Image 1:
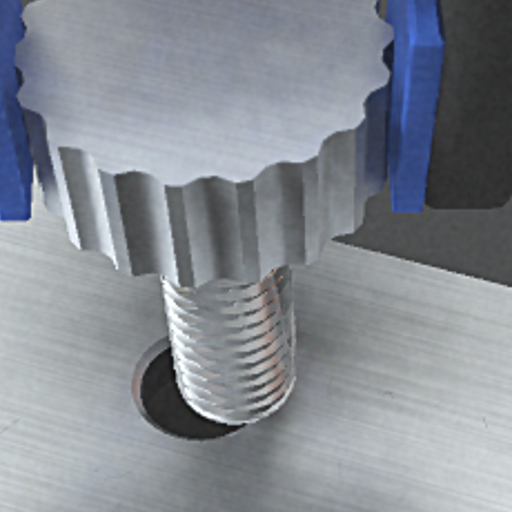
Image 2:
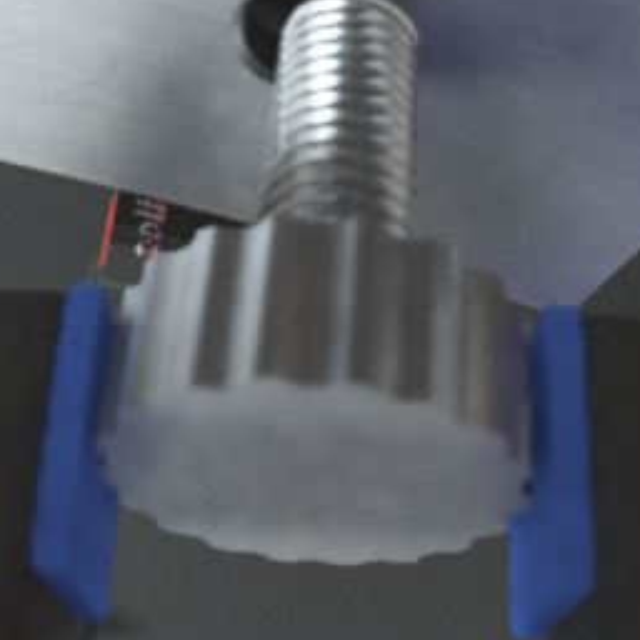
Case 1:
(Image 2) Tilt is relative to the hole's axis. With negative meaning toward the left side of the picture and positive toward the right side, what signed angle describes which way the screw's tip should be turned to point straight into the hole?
-2°

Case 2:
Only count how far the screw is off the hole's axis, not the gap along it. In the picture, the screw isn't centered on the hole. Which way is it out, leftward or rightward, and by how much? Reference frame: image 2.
Rightward, 3.4 mm

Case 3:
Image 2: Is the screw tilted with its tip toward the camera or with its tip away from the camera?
It's tilted 2° with its tip toward the camera.

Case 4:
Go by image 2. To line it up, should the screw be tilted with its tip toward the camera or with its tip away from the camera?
Tilt it 2° with its tip away from the camera.

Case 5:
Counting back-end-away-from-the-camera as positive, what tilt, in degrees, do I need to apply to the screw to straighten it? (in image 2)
-2 degrees
